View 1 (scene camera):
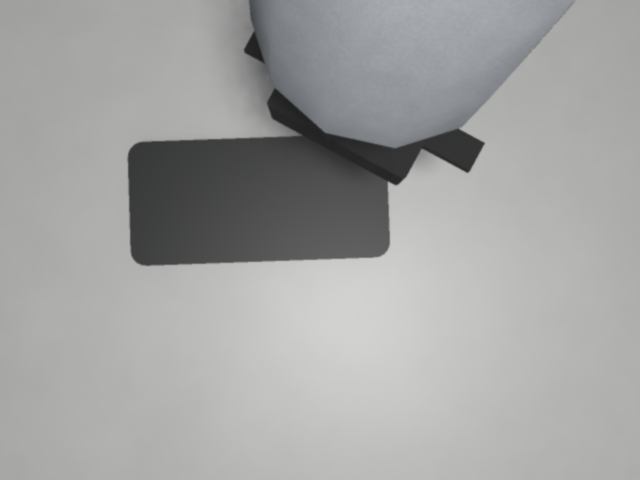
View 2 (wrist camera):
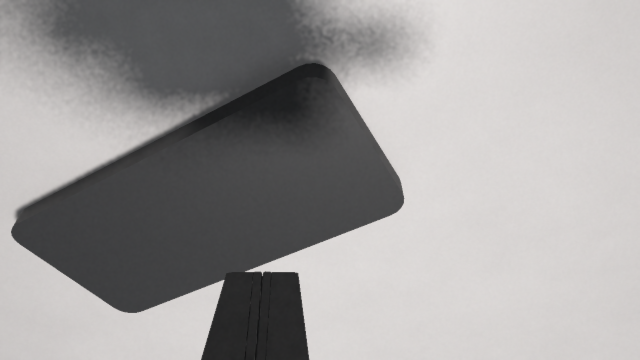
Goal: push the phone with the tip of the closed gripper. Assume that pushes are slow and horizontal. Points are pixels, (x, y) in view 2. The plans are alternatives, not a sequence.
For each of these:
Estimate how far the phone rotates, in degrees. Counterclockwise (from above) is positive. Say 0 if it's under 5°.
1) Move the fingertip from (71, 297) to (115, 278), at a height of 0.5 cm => 0
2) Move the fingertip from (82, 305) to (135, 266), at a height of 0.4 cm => 0
